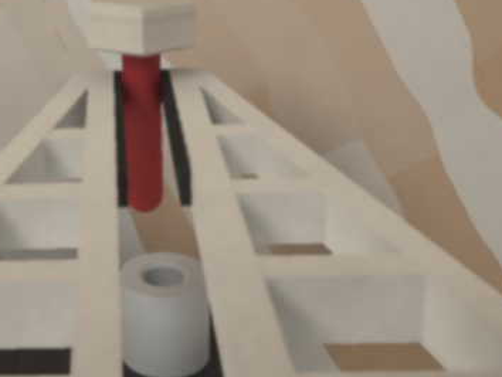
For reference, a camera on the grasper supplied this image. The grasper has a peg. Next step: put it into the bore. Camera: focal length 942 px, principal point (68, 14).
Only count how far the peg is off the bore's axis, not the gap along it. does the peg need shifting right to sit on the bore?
yes

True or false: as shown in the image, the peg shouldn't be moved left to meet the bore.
True
